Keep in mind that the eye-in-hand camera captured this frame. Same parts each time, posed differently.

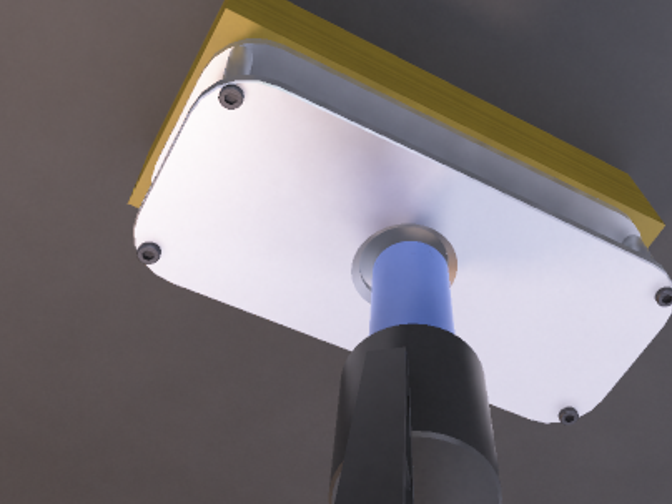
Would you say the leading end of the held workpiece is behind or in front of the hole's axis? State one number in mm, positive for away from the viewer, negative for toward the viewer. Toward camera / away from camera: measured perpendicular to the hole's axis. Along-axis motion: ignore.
-2.0
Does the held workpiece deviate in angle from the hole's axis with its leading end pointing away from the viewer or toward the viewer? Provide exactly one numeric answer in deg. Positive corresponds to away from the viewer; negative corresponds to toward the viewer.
+4.6

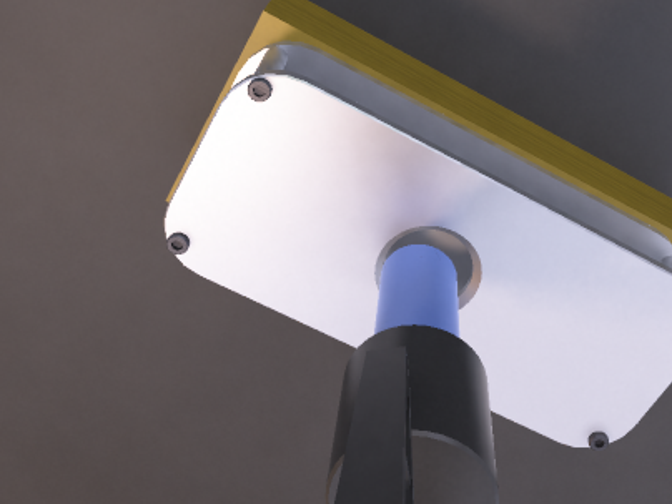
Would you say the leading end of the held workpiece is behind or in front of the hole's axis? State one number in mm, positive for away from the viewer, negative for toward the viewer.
-1.7
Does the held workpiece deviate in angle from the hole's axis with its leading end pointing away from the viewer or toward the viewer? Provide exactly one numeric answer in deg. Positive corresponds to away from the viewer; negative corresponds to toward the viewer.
+1.0

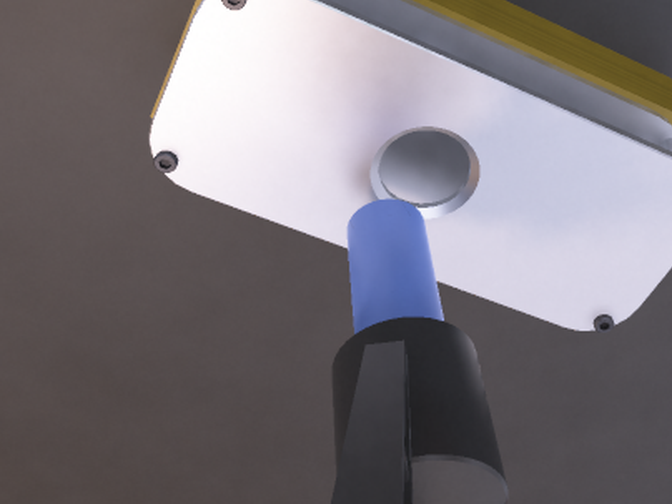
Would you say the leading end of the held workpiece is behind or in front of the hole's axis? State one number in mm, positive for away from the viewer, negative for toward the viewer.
+5.6
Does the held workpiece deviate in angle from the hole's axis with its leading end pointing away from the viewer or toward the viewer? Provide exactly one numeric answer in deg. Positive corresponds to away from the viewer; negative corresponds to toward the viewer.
-5.2

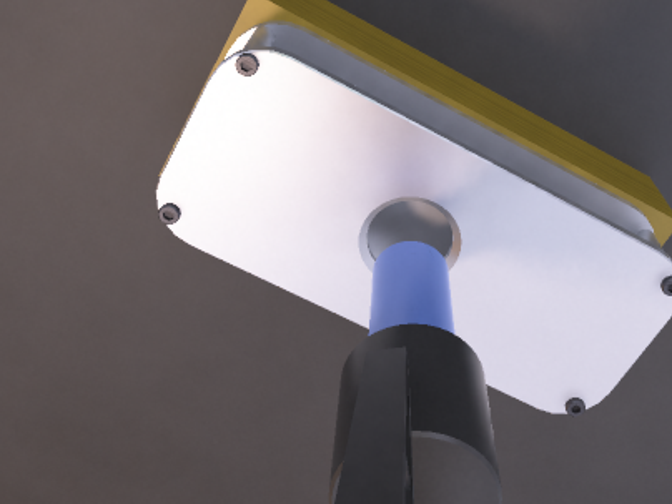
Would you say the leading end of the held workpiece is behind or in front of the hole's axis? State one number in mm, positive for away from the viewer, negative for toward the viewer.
0.0
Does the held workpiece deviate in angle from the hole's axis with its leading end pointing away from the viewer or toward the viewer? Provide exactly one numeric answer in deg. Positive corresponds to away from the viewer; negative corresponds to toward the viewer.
0.0

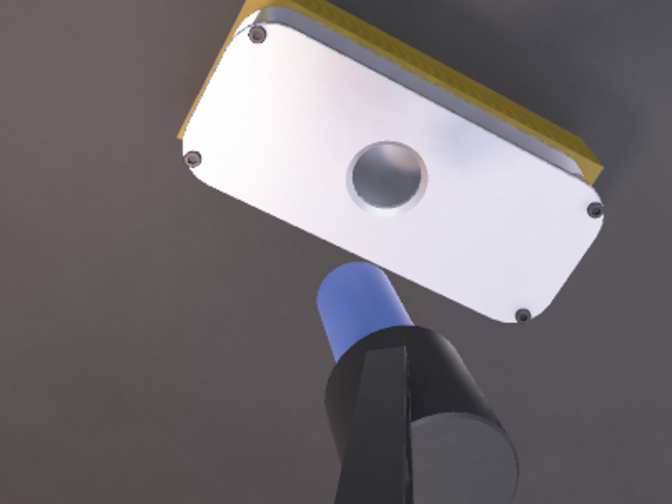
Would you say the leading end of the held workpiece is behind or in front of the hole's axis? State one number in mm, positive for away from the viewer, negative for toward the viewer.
+0.9
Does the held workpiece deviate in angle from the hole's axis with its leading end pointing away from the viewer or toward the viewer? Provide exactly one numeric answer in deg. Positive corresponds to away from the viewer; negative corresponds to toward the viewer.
+2.9

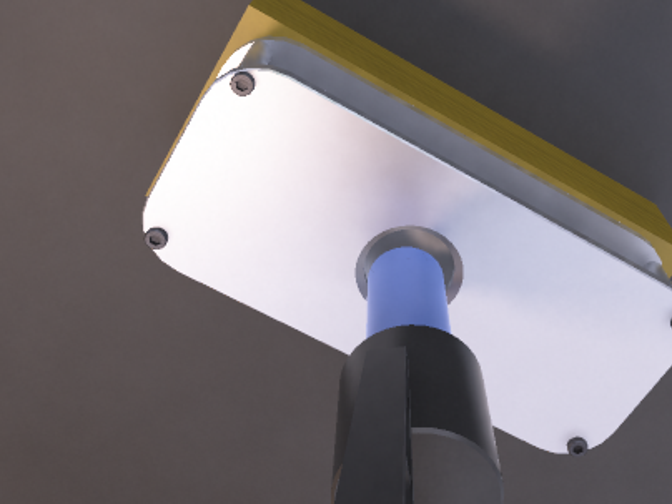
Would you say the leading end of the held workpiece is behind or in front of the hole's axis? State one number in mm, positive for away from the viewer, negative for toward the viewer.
0.0
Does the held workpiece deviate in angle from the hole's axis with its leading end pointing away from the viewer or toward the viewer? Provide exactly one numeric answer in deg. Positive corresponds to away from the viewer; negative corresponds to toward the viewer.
+1.3

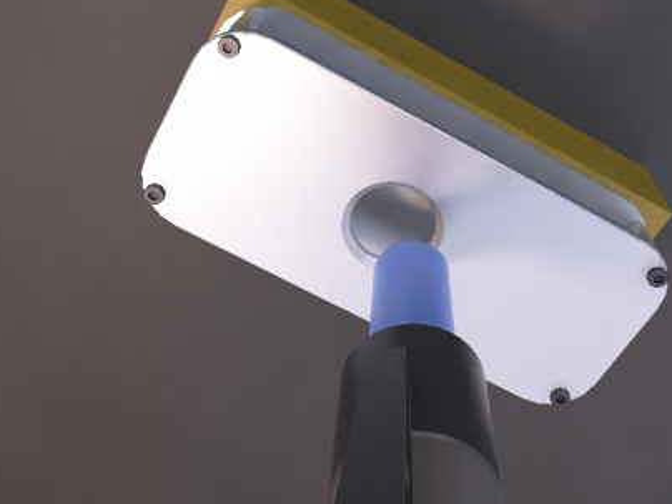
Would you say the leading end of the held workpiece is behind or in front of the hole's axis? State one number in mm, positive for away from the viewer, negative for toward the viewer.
+2.7
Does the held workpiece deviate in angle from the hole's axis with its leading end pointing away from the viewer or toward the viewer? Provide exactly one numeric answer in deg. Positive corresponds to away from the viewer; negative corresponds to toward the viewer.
+0.5

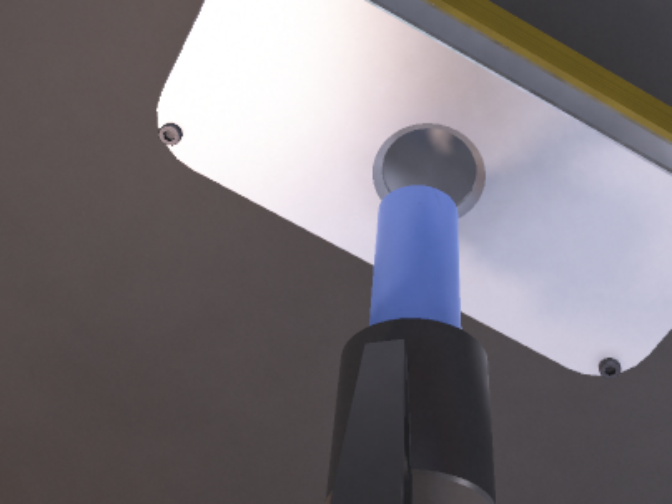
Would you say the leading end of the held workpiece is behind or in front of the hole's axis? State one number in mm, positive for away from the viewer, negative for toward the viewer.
+5.0
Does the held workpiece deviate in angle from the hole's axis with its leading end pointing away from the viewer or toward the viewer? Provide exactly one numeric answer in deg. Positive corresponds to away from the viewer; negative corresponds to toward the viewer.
-17.2
